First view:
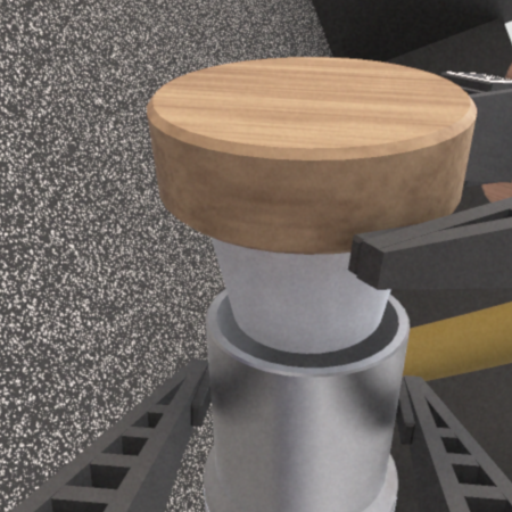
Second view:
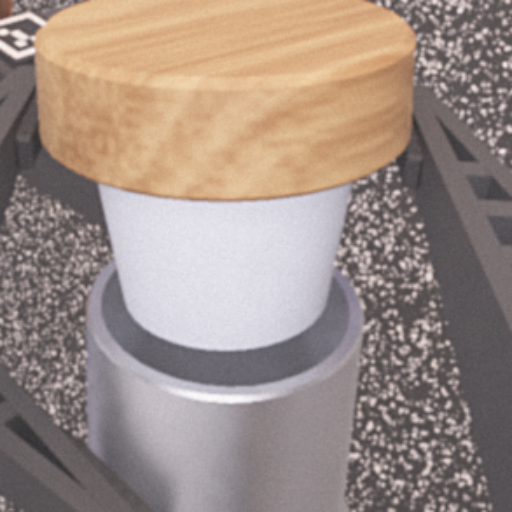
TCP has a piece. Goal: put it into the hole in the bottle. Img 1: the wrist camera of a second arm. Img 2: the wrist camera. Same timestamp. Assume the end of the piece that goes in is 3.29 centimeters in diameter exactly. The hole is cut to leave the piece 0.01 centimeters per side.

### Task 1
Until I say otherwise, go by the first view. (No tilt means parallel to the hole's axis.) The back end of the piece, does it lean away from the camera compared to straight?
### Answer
No
